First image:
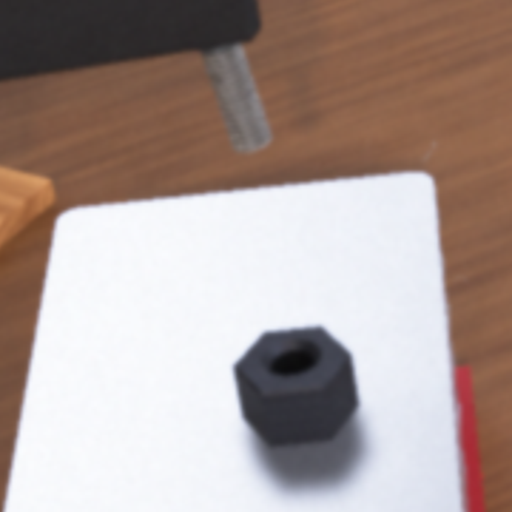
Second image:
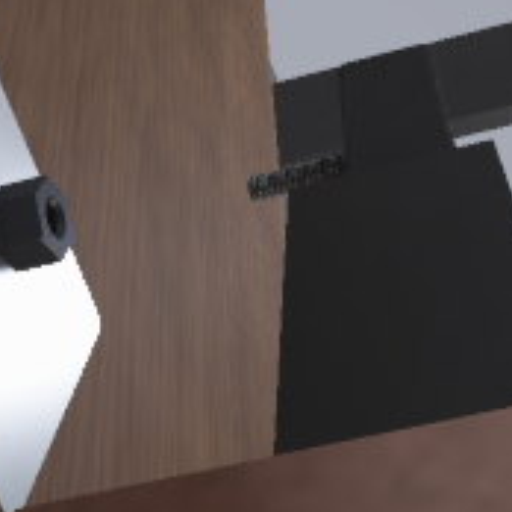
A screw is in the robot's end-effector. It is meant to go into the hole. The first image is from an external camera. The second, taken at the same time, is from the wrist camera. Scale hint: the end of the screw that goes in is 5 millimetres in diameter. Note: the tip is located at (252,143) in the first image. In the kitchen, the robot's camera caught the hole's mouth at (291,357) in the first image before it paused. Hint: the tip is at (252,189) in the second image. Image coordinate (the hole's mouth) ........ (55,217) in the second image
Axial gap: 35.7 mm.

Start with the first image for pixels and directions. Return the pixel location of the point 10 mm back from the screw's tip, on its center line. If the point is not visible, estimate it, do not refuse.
(228,70)
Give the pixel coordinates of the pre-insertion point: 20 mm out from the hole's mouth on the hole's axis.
(269,232)
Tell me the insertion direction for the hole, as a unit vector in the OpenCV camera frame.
[0.08, 0.81, 0.58]
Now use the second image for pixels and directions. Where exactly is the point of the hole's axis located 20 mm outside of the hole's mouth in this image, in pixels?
(160,191)
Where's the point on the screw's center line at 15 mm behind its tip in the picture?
(331,170)
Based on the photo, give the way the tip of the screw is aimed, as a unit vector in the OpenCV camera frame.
[-0.93, 0.24, 0.28]
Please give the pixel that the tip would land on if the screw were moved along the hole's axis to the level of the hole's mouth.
(64,235)
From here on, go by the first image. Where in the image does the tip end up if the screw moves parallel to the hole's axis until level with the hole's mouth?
(293,375)
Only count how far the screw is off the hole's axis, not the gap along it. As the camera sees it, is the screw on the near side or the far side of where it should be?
the near side
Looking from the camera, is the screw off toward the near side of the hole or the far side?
Near side
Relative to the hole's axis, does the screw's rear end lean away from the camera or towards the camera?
Away
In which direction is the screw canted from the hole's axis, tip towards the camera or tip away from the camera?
Towards
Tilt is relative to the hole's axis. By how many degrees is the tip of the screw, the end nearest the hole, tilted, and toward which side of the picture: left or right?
7.8° to the right
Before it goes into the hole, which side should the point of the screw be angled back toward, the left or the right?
It should be angled back toward the left.
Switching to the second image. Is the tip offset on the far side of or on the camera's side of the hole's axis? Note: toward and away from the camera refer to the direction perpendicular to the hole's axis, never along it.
Far side
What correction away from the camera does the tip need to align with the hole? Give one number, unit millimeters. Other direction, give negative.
-2
